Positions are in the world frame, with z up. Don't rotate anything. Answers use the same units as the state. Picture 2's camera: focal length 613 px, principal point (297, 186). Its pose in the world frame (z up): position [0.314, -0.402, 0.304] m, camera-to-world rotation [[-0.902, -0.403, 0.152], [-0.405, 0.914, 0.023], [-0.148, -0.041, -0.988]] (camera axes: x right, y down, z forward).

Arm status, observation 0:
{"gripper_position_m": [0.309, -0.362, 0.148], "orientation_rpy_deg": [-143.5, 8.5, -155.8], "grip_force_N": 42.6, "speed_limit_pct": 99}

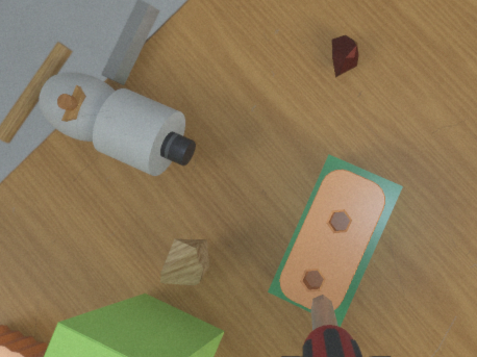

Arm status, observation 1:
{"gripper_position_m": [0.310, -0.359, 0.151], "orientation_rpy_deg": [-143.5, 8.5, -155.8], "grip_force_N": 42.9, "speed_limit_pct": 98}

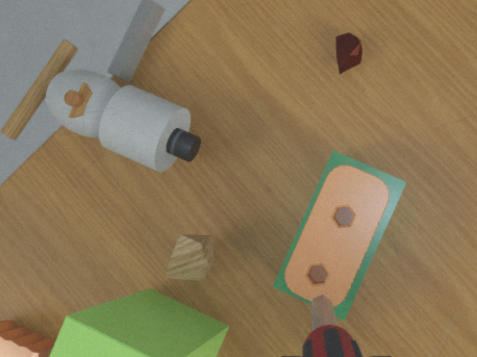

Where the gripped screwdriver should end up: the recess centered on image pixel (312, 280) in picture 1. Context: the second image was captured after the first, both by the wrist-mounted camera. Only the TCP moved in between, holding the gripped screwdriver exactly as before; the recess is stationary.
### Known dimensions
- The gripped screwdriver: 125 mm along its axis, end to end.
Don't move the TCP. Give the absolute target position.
[0.310, -0.359, 0.151]
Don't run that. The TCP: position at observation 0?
[0.309, -0.362, 0.148]
